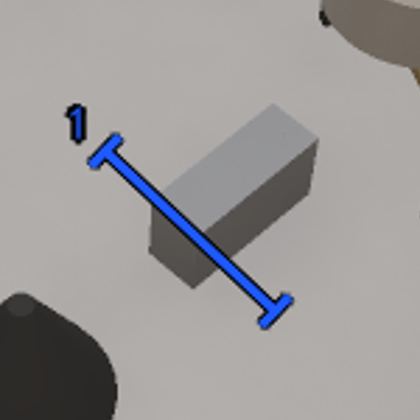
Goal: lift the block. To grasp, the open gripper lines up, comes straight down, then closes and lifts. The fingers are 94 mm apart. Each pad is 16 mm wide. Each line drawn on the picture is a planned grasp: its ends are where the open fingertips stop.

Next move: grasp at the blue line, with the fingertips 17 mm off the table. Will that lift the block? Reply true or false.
true
